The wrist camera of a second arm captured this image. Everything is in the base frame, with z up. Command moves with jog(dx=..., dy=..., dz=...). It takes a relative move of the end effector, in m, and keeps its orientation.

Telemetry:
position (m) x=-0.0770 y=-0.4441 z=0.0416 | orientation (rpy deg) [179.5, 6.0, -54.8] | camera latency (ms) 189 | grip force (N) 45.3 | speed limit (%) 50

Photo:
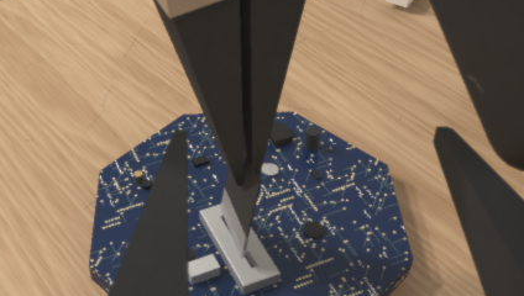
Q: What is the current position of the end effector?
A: x=-0.0770 y=-0.4441 z=0.0416

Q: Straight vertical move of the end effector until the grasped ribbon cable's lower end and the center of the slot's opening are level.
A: jog(dx=0.0000, dy=0.0000, dz=-0.0042)

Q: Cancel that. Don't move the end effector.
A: jog(dx=0.0000, dy=0.0000, dz=0.0000)
